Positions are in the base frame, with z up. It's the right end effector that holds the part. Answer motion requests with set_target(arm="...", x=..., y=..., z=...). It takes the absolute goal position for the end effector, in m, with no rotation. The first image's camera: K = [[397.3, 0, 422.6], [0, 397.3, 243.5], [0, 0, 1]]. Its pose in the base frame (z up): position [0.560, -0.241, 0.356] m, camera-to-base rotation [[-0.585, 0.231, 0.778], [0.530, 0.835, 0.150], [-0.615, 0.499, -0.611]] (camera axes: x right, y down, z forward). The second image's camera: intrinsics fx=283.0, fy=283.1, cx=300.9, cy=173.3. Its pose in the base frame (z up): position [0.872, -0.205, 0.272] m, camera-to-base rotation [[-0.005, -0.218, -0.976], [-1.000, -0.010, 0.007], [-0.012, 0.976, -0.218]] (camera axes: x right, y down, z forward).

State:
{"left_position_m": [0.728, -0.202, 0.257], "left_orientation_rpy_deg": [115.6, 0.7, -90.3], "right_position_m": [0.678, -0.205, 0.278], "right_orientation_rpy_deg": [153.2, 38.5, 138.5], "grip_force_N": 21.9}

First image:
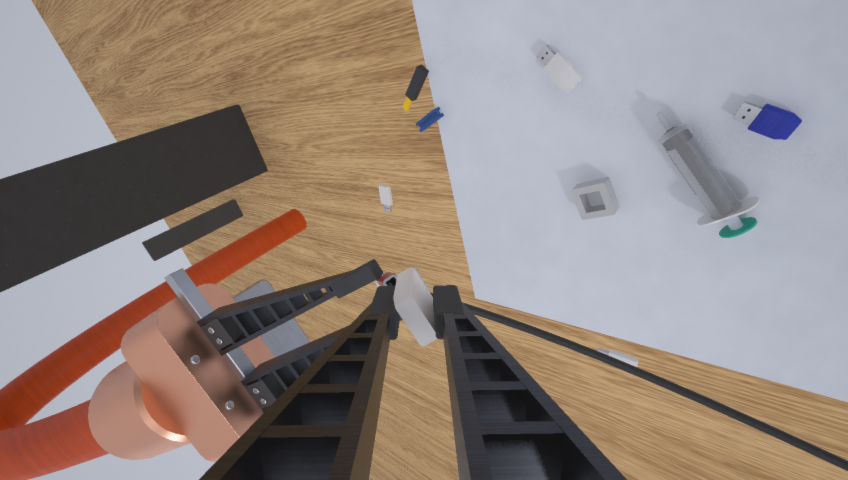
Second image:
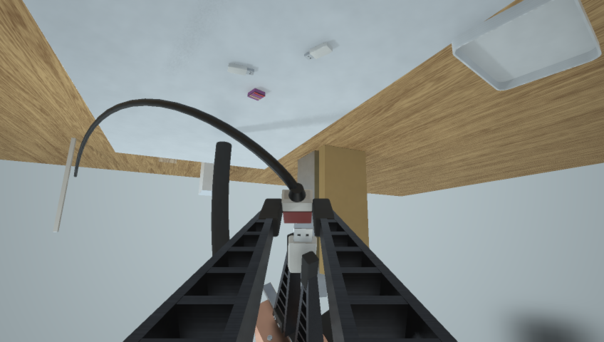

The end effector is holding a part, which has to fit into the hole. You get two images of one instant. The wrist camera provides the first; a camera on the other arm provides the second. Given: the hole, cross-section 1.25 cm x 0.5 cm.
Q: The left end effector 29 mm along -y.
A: set_target(arm="left", x=0.728, y=-0.231, z=0.257)
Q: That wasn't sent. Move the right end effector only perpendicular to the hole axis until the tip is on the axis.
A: set_target(arm="right", x=0.680, y=-0.202, z=0.283)
